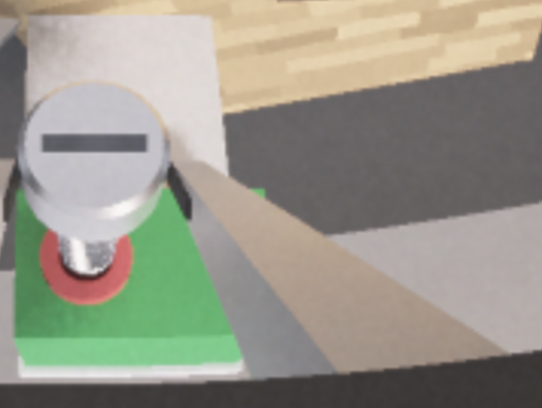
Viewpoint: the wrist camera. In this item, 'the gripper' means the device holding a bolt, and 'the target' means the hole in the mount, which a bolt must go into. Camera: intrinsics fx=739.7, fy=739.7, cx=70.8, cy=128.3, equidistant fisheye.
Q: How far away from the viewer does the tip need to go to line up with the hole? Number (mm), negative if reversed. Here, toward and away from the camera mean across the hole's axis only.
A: 0.0
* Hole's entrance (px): [86, 254]
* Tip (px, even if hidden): [87, 247]
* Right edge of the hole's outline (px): [114, 256]
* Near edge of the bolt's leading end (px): [85, 272]
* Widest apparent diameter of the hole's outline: 56 px
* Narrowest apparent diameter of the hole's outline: 53 px
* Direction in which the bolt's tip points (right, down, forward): [0.00, 0.45, 0.89]

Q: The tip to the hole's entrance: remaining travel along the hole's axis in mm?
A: Can't tell exactly at this size: about 0 to 21 mm. A closer look would settle it.
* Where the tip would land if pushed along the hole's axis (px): [86, 255]
